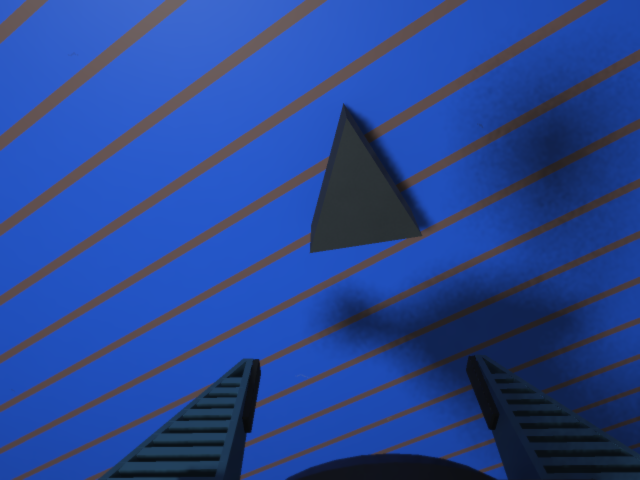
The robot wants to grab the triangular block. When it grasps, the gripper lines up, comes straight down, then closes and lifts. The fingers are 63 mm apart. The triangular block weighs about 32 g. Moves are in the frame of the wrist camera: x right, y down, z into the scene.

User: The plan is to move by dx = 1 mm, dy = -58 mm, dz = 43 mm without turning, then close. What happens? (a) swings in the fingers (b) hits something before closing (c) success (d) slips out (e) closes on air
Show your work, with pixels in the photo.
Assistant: Open fingertips: (278, 193) and (432, 189)
Their height above the table: 23 mm
Way in: clear.
The fingers overlap it by 4 mm from their tips.
Width at the pads: 29 mm
Once gripped, the pads press on it about 25° from head-on.
Weight: about 32 g
Center of mass: (357, 193), 5 mm horizontally from the middle of where it's gripped
The pads can hold that.
Answer: c

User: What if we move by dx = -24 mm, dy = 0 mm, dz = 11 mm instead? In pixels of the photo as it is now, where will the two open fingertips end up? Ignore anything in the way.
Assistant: (194, 355) and (383, 352)

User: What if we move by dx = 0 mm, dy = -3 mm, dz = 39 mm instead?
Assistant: (274, 329) and (432, 327)
